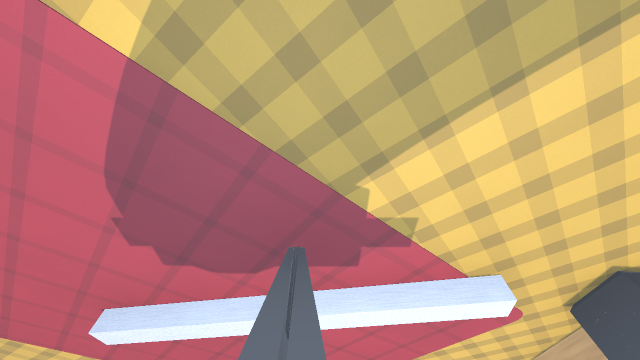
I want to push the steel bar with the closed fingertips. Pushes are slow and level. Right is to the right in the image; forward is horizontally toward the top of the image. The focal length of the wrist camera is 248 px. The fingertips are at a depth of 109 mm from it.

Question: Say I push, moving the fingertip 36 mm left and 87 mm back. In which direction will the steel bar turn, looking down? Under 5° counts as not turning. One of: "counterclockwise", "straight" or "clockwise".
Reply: counterclockwise

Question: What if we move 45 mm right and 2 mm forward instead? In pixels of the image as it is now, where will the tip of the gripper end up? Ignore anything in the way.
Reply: [400, 248]

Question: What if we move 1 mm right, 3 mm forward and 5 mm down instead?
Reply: [300, 237]

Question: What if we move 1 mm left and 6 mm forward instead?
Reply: [293, 242]

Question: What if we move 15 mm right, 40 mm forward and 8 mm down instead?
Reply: [333, 164]

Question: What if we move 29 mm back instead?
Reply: [301, 288]

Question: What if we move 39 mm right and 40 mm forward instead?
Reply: [404, 176]
